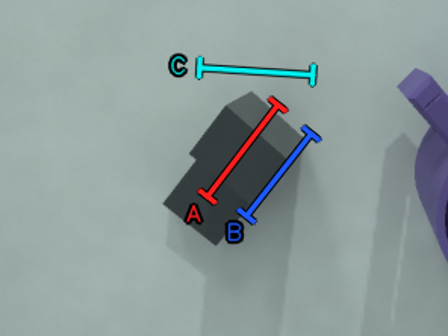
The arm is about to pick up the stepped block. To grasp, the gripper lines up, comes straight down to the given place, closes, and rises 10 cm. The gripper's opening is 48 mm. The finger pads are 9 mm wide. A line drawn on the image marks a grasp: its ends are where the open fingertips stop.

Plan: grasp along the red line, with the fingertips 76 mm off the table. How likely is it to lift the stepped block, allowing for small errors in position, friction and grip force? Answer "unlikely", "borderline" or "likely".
unlikely
